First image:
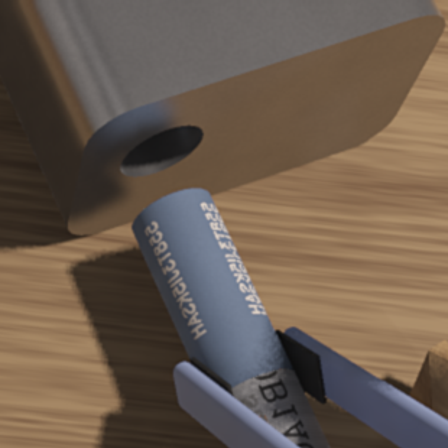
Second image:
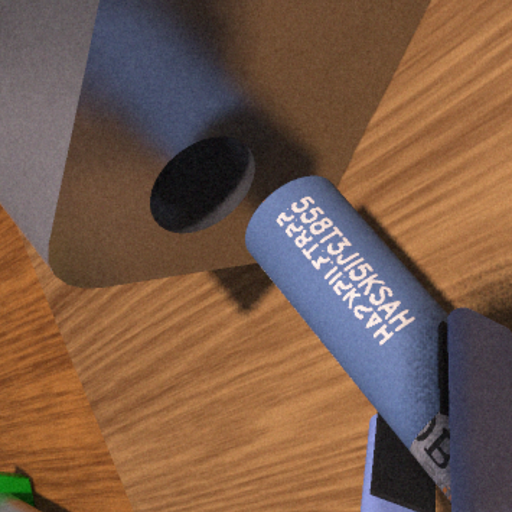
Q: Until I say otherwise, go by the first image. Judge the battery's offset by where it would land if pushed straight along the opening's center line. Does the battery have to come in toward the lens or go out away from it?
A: in

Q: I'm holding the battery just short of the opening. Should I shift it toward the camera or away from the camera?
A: I should shift it toward the camera.

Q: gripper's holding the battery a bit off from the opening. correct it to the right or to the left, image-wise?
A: to the right

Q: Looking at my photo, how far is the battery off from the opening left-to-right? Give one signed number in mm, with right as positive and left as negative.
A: -3.8 mm

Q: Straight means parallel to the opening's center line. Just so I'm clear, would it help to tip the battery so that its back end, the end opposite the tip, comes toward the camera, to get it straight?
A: No

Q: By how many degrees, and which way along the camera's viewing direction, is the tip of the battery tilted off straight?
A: 2° away from the camera

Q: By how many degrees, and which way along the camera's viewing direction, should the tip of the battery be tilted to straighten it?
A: 2° toward the camera
